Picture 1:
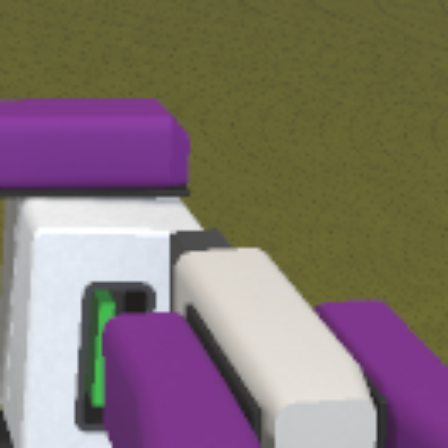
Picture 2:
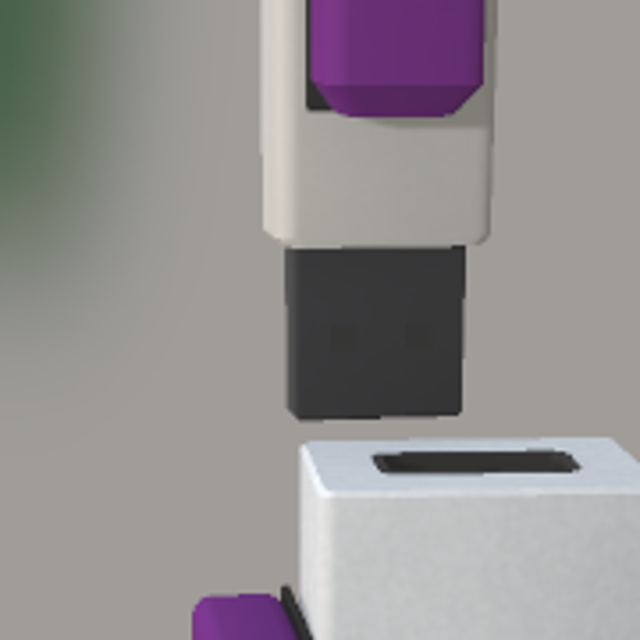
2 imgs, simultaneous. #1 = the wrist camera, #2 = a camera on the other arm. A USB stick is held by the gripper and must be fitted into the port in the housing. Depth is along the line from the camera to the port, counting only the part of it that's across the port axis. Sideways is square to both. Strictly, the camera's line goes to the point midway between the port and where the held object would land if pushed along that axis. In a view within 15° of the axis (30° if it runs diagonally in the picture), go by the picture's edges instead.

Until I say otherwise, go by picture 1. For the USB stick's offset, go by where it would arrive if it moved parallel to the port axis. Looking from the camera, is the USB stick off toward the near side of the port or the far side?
Near side

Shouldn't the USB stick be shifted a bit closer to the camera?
No

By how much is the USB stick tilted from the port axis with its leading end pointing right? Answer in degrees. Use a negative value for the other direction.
0

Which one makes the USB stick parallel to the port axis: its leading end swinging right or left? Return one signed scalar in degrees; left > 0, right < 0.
0

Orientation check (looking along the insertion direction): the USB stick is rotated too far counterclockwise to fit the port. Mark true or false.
True

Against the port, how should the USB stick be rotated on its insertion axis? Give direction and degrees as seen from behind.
Clockwise 5°

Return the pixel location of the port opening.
[114, 358]

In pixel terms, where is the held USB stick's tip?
[194, 297]

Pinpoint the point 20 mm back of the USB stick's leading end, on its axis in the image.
[240, 365]

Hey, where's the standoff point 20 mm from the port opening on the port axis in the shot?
[150, 431]

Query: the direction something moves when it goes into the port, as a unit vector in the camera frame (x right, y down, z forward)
[-0.13, -0.40, 0.91]

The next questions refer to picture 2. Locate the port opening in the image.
[475, 462]

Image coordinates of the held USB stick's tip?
[373, 412]

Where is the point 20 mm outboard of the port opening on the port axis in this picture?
[485, 162]

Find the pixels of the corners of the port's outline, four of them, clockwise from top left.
[381, 455], [557, 453], [572, 469], [390, 472]

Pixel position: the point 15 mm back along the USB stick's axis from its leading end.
[376, 195]

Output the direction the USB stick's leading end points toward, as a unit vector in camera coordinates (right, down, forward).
[-0.01, 0.92, 0.38]

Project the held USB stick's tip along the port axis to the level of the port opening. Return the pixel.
[372, 444]

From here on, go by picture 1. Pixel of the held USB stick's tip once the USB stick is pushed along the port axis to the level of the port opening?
[190, 290]

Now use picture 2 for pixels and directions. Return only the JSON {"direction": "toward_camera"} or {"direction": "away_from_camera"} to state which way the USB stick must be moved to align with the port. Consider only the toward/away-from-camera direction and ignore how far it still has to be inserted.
{"direction": "toward_camera"}

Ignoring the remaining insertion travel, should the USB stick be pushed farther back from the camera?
No.
